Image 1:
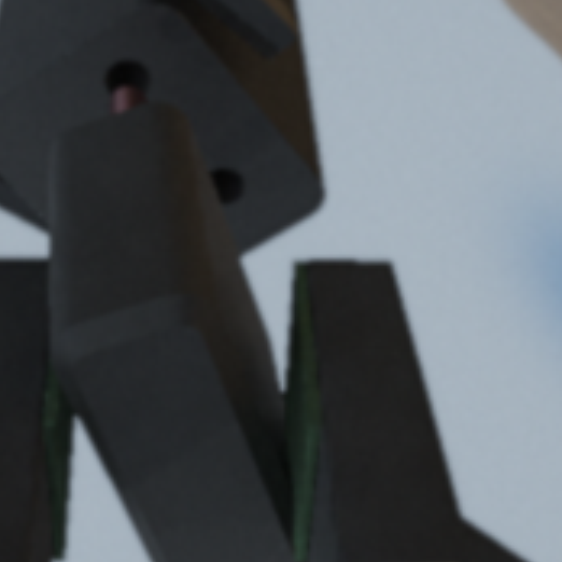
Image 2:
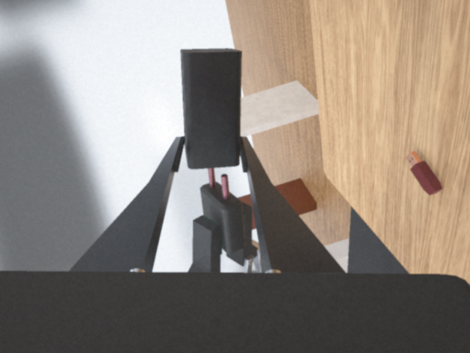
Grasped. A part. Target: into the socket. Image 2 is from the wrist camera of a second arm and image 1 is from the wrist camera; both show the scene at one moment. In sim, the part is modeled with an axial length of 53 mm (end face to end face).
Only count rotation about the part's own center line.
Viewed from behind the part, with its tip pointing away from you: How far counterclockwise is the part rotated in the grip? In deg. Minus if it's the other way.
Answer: +19
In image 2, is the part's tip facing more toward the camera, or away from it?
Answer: toward
